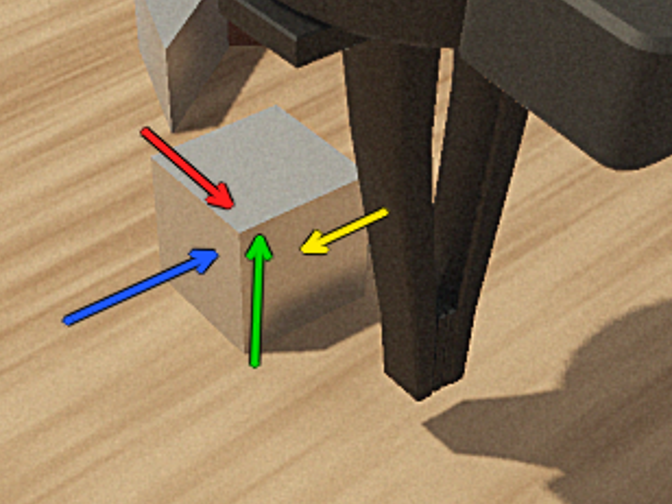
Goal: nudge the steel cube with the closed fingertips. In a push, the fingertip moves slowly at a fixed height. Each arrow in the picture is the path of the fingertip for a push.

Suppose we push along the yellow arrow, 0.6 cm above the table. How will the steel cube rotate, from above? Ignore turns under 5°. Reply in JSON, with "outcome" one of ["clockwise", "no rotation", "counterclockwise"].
{"outcome": "no rotation"}

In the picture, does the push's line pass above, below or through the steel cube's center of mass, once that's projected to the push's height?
Through it

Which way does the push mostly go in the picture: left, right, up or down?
left
